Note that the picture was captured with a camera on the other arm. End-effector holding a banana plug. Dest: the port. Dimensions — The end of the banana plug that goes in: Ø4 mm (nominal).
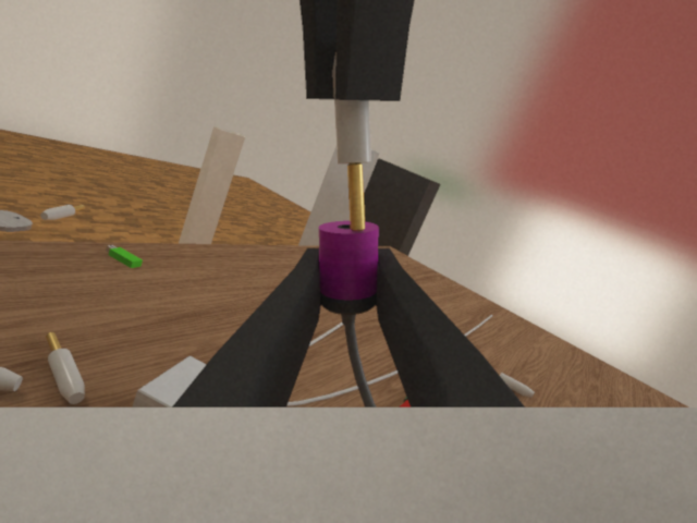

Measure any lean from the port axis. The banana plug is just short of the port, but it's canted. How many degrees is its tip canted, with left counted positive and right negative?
-3°
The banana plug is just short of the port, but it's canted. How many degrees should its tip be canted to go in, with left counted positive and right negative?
+3°
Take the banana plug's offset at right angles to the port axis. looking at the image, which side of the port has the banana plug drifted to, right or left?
right
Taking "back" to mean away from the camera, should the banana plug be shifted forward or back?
back
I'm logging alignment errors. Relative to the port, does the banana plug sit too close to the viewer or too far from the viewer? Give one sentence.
It sits too close to the viewer.
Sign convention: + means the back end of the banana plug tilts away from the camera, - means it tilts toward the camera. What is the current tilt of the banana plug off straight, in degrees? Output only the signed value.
+7
